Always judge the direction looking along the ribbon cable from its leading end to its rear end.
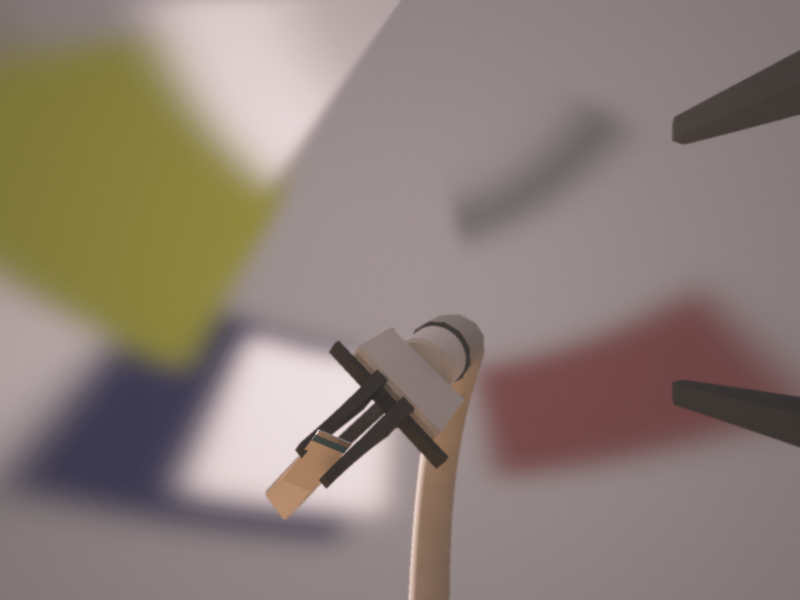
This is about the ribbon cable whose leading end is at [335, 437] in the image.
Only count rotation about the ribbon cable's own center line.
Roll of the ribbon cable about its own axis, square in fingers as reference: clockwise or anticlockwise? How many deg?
anticlockwise, 31 deg
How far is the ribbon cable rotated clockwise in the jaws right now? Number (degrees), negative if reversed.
-31
